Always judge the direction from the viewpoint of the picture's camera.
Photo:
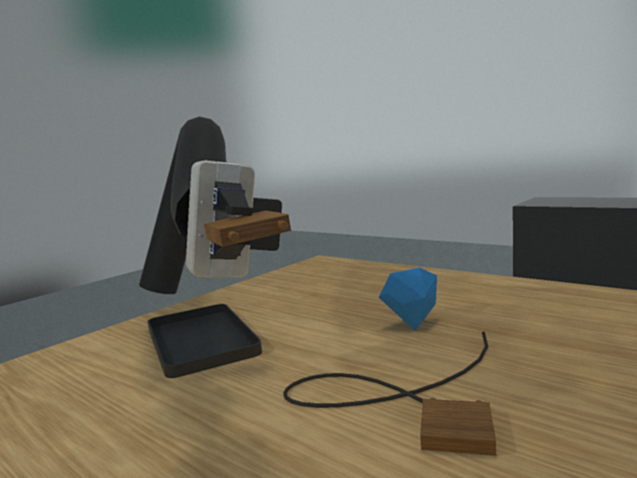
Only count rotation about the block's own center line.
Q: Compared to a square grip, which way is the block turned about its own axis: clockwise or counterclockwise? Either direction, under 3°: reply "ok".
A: Counterclockwise
